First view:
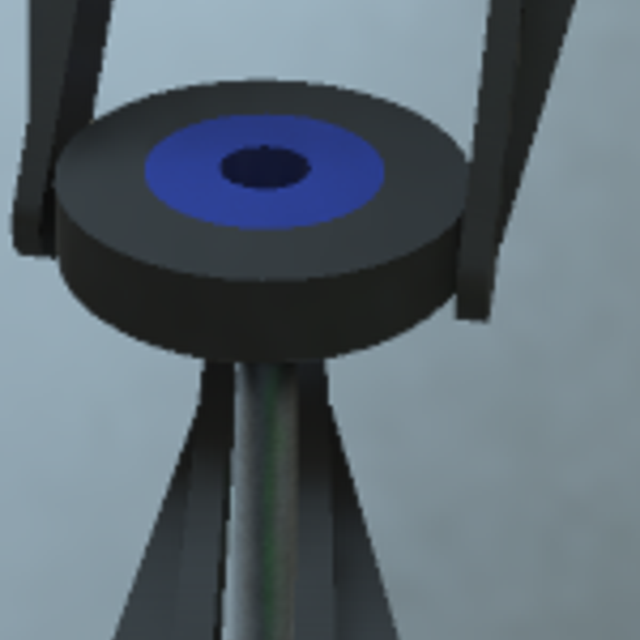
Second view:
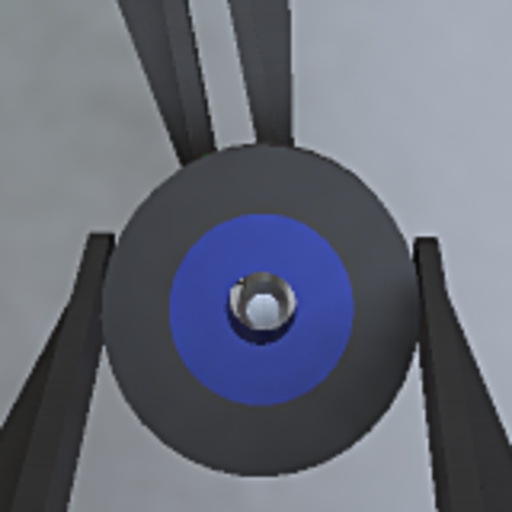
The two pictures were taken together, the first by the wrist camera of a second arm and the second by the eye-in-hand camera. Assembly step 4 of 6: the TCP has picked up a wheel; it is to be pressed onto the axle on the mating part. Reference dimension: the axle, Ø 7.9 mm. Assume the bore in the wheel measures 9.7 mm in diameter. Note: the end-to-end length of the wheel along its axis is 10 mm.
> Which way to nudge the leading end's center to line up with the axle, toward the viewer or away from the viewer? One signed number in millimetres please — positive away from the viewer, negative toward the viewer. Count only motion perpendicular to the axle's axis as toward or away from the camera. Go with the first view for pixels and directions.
2.3
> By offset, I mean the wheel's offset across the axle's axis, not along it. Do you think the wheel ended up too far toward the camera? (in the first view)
Yes
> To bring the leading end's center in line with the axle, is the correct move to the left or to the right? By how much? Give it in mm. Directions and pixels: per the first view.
Right, 0.6 mm
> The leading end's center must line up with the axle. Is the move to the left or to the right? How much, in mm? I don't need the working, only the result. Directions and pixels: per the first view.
Right, 0.6 mm
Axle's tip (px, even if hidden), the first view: (268, 246)
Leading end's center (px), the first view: (263, 247)
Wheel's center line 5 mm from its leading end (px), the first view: (264, 206)
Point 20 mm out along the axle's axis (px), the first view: (270, 80)
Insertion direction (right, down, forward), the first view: [-0.02, 0.94, 0.33]
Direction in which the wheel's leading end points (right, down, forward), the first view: [-0.03, 0.95, 0.33]
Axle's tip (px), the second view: (263, 310)
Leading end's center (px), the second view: (263, 295)
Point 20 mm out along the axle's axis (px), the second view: (259, 339)
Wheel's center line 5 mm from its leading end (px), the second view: (262, 301)
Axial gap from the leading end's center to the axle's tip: 1.3 mm
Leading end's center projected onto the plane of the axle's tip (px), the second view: (263, 293)
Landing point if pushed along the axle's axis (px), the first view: (263, 257)
